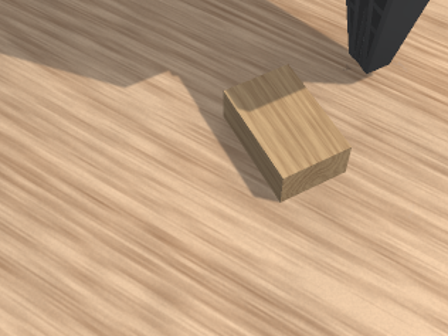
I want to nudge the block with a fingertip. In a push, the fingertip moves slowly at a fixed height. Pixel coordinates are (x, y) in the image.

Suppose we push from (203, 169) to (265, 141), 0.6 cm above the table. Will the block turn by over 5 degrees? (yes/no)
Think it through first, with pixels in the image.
In the image, it goes mostly right.
The center of mass is at (284, 131).
The push's line passes through the center of mass.
Pushing right, through the center of mass, slides it with almost no turn.
Answer: no
